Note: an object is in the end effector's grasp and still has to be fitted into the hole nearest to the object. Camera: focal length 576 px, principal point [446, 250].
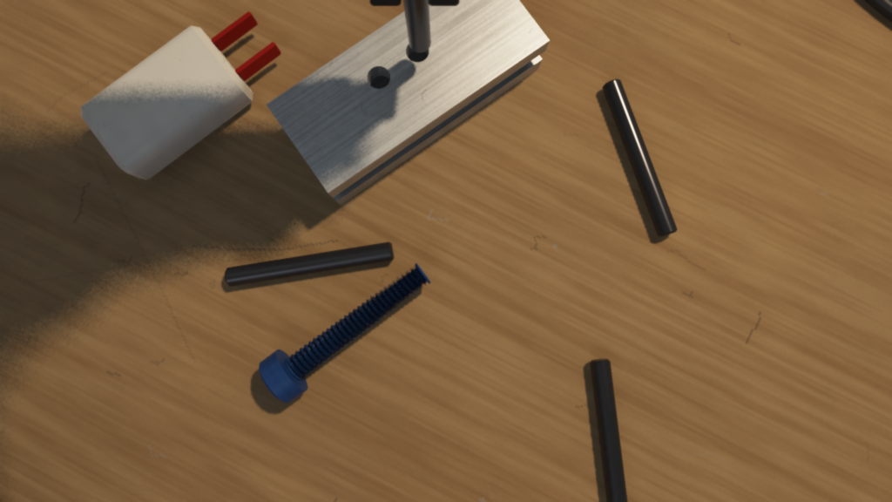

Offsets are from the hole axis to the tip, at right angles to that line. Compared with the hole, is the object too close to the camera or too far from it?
Too close

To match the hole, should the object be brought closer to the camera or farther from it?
Farther

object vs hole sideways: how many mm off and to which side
1.0 mm, right

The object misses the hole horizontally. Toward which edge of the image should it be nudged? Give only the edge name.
left
